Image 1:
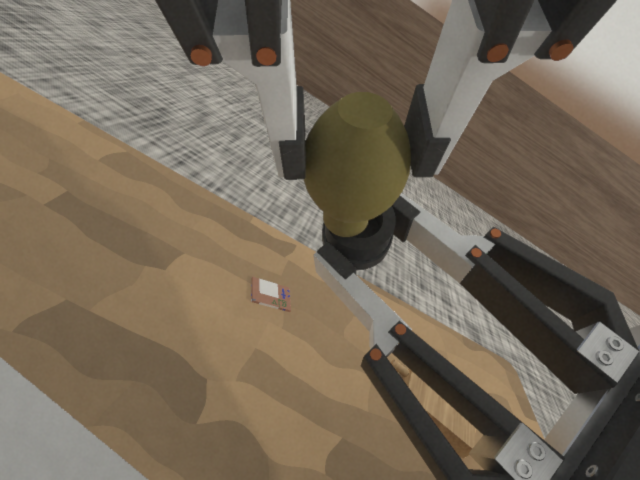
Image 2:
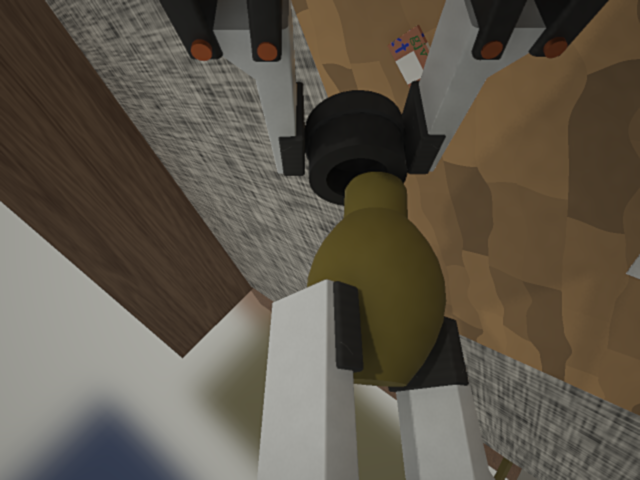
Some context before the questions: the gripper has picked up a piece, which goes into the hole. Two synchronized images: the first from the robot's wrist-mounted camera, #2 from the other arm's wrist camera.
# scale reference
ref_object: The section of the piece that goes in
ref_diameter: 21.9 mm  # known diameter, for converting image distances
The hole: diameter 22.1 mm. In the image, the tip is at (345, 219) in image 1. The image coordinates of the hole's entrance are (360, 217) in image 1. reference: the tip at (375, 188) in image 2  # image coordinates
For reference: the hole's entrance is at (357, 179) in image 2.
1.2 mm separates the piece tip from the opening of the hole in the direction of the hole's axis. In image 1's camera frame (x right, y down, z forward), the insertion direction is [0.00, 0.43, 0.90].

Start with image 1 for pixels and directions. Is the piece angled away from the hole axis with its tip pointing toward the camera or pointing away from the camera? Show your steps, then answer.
If it were straight, the piece would be seen about 29° from end-on
It's seen about 35° from end-on
Its back end leans 35 - 29 = 6° away from the camera, so its tip points toward the camera
Answer: Toward

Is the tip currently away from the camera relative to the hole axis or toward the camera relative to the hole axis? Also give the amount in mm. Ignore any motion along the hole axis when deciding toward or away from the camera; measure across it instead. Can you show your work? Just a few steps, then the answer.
Image 1: tip at (345, 219), hole at (360, 217)
Image 2: tip at (375, 188), hole at (357, 179)
Let g be the gap along the axis, d the offset away from image 1's camera, and s the offset to the right in image 1
s ≈ -7.2 mm
In image 1 it looks -2.5 mm out along the axis: 0.49 g + 0.87 d + 0.04 s = -2.5
In image 2 it looks 3.9 mm out along the axis: 0.79 g + 0.29 d - 0.54 s = 3.9
Solving: g = 1.2 mm, d = -3.2 mm
Answer: 3.2 mm toward

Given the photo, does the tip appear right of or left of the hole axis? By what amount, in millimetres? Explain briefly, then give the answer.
Tip at (345, 219), hole at (360, 217)
Gap along the axis ≈ 1.2 mm
Pushed straight in, it lands at (344, 220)
Its miss has a component of 14.8 px left
Scale that way ≈ 2.05 px/mm
Offset = 14.8 / 2.05 = 7.2 mm
Answer: 7.2 mm left

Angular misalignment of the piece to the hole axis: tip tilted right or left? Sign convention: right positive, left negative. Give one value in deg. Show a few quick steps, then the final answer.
Tip at (345, 219)
50 mm back along its center line: (358, 143)
If it were straight, that would be at (354, 153)
The difference has a component of 2.9 px right
At about 2.75 px/mm, that's 2.9 / 2.75 = 1.1 mm
Its back end leans asin(1.1 / 50) = 1° that way, so its tip points left
Answer: -1
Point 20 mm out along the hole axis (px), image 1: (365, 195)
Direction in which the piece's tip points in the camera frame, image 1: [-0.04, 0.52, 0.85]
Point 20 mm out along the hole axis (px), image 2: (361, 228)
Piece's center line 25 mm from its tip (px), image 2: (374, 251)
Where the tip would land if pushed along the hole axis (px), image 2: (375, 185)

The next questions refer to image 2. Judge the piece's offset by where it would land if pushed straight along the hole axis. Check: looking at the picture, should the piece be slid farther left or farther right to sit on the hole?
Farther left

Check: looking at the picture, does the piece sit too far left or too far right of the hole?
Too far right
